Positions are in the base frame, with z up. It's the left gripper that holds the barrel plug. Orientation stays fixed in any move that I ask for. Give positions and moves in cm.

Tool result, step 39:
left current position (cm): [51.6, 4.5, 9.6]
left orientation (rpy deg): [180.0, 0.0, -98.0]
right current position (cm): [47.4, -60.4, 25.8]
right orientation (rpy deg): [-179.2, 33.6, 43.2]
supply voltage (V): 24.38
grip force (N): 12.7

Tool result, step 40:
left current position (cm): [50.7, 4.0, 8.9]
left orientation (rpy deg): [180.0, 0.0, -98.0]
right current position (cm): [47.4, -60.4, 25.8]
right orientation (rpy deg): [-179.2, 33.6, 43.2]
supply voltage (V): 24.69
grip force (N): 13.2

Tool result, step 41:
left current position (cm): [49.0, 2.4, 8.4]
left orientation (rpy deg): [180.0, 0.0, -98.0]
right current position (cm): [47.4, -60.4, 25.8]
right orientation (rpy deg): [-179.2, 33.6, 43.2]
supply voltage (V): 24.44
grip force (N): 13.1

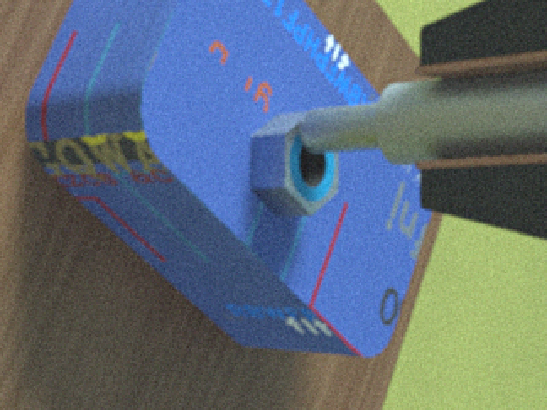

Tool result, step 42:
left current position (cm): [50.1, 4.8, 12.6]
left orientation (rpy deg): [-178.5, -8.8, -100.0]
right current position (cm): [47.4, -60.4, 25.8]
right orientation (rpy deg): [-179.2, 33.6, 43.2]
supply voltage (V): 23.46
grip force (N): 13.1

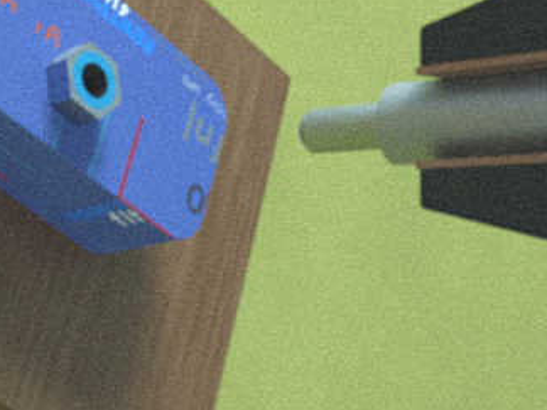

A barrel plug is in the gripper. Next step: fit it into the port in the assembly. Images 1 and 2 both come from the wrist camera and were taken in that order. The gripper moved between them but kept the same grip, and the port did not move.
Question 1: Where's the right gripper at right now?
[47.4, -60.4, 25.8]
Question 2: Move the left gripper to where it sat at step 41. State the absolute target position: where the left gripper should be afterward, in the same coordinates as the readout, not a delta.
[49.0, 2.4, 8.4]
